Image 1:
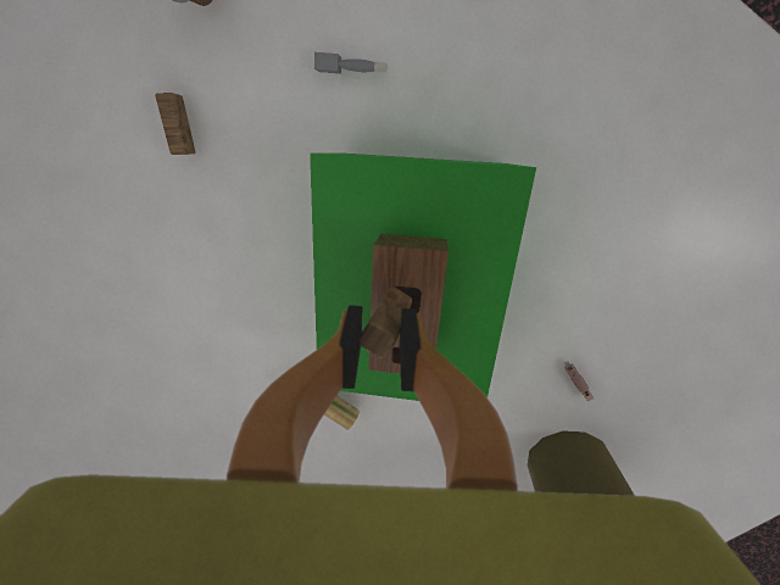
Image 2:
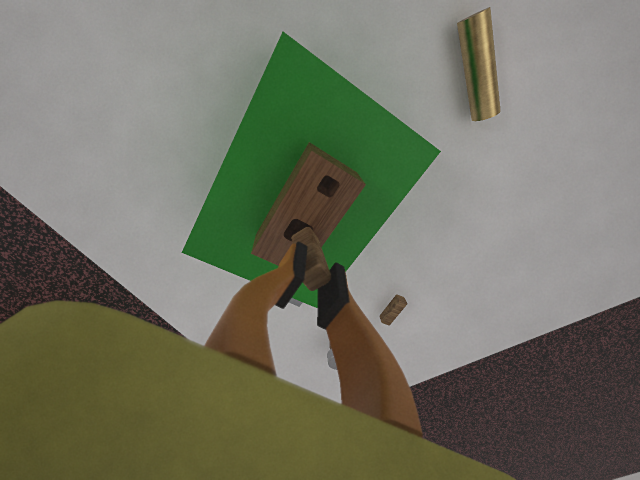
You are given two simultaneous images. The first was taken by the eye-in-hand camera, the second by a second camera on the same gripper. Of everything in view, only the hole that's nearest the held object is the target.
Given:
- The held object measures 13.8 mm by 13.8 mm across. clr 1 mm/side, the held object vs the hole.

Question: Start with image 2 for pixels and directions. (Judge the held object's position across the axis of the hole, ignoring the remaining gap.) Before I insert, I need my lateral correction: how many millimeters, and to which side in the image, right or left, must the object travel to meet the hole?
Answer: 3.9 mm, left

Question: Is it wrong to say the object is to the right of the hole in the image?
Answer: No

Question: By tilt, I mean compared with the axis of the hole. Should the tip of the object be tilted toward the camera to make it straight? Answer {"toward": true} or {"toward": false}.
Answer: {"toward": false}

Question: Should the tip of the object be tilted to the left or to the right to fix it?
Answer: The tip should be tilted to the right.

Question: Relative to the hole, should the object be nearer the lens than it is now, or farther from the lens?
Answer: Nearer

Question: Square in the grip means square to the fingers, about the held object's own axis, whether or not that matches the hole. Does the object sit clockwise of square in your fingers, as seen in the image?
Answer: Yes

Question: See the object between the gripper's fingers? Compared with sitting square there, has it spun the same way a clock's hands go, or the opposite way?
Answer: It has spun the same way as a clock's hands, by 27°.

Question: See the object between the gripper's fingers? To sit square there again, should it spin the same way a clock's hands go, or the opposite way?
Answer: It should spin the opposite way to a clock's hands, by 27°.

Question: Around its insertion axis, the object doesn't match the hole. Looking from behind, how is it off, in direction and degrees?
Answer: Clockwise by 27°
